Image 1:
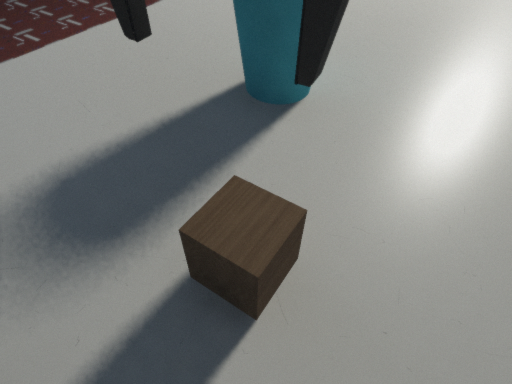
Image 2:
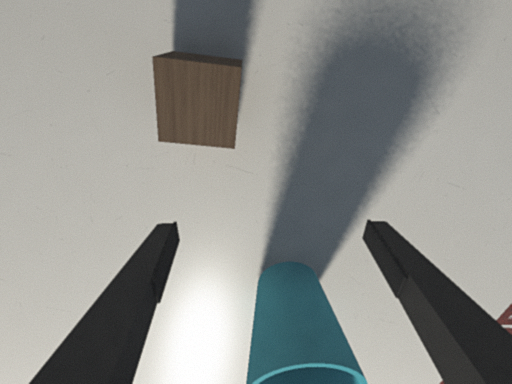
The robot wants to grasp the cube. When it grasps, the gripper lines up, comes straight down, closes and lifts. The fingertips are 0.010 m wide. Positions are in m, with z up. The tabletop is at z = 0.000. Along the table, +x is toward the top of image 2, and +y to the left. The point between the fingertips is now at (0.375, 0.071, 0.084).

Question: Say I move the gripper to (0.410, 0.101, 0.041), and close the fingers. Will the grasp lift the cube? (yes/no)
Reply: no
